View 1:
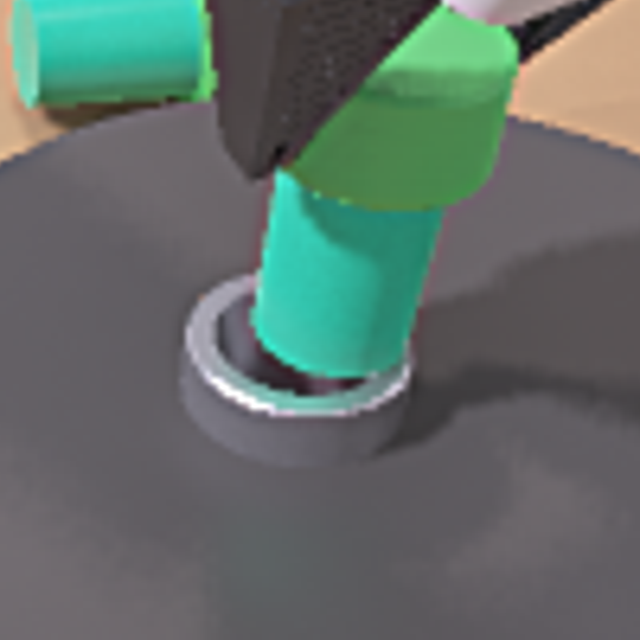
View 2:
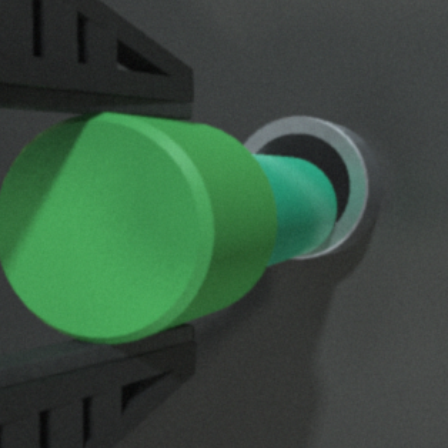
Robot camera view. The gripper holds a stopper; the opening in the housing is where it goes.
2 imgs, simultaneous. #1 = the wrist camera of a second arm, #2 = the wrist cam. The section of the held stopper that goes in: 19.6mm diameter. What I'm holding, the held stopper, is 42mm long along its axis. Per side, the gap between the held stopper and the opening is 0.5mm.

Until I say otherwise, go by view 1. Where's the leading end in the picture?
(329,327)
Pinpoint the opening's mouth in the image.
(300,339)
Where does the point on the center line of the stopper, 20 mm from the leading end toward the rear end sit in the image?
(360,192)
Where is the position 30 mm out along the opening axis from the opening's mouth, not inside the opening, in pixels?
(330,134)
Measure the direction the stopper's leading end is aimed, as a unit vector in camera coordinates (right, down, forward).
[-0.10, 0.80, 0.59]
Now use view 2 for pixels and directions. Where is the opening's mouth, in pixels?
(296,187)
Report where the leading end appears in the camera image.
(288,207)
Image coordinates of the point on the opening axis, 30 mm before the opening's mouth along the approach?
(189,181)
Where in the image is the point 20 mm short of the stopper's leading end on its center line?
(219,215)
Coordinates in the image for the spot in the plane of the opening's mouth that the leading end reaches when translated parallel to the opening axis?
(290,206)
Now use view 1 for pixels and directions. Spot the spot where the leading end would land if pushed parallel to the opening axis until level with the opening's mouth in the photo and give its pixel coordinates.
(328,332)
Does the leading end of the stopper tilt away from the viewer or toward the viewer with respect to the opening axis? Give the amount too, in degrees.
1° toward
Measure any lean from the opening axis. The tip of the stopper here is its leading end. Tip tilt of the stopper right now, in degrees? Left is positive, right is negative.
+3°
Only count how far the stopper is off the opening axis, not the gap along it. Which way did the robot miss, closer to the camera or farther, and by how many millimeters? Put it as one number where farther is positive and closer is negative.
+2.1 mm
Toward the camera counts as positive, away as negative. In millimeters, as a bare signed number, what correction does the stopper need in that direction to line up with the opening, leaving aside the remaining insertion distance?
2.1
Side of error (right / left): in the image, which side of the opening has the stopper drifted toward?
Right
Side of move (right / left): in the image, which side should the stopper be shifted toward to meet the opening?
Left
